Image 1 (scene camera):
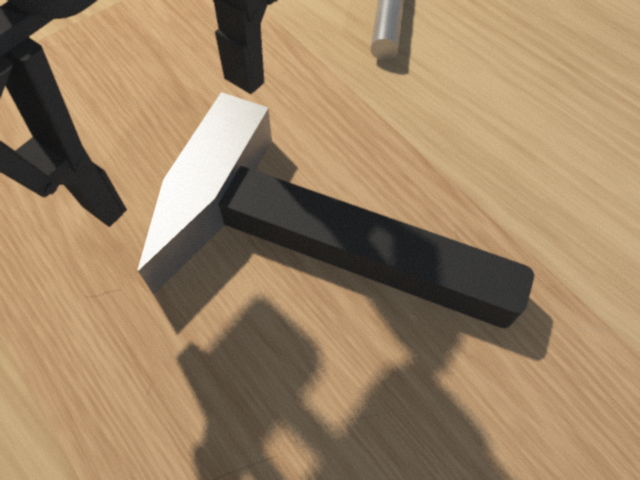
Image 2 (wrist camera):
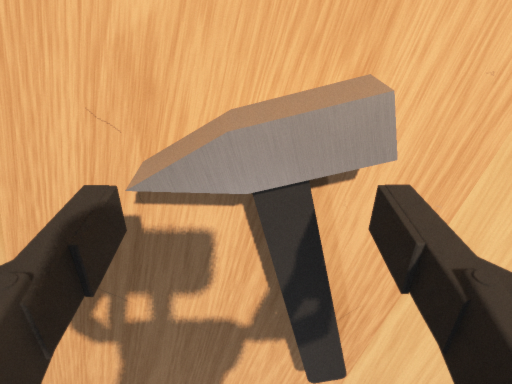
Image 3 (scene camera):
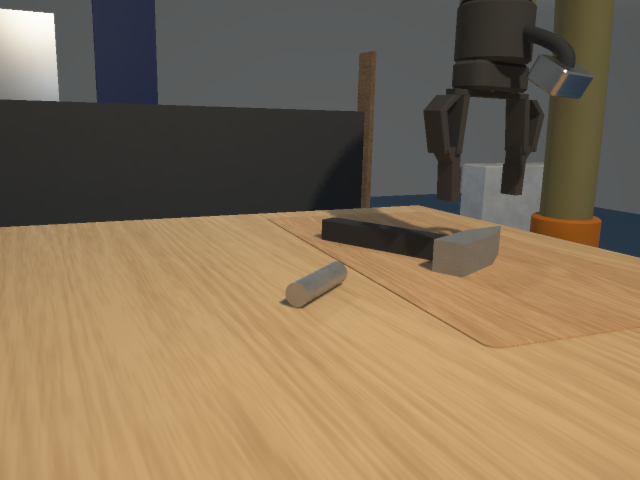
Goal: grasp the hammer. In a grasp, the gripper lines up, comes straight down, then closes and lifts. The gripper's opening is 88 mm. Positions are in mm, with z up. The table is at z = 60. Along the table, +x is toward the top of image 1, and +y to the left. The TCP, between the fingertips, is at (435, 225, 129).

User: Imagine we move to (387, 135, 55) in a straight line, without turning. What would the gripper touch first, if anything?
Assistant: The table
